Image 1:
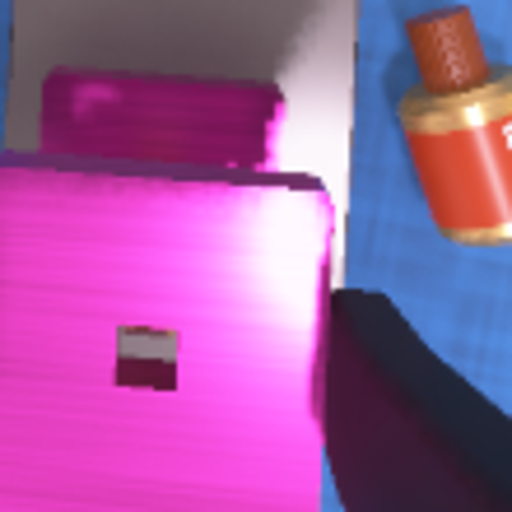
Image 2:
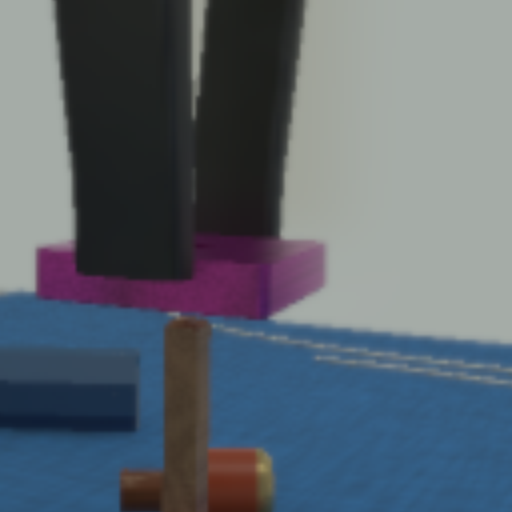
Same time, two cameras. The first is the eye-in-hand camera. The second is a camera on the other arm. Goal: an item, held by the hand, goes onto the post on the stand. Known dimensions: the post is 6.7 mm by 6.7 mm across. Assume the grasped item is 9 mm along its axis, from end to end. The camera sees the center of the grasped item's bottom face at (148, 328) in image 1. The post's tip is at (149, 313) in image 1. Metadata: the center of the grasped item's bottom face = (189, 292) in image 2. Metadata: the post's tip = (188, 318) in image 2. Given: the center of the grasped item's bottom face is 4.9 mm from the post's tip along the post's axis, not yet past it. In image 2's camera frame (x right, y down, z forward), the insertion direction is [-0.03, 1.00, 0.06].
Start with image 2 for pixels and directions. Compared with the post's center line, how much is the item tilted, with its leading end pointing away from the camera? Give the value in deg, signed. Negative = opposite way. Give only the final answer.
0
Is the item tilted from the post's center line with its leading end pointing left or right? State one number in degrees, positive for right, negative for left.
0
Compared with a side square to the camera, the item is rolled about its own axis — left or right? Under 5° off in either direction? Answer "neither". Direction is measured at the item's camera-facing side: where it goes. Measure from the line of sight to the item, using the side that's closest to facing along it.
left
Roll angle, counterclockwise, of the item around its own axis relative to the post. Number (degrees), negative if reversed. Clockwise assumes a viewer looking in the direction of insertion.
0
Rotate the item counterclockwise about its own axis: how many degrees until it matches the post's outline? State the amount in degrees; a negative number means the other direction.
0
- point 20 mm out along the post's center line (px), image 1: (144, 379)
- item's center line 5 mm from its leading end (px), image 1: (147, 344)
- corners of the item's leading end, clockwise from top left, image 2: (31, 298), (132, 271), (327, 286), (266, 321)
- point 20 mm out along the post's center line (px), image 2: (190, 210)
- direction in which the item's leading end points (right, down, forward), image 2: [-0.03, 1.00, 0.05]
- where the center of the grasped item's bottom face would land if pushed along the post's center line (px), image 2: (188, 318)
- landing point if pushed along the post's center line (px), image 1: (149, 314)
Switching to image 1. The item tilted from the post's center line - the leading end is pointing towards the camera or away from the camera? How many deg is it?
0°
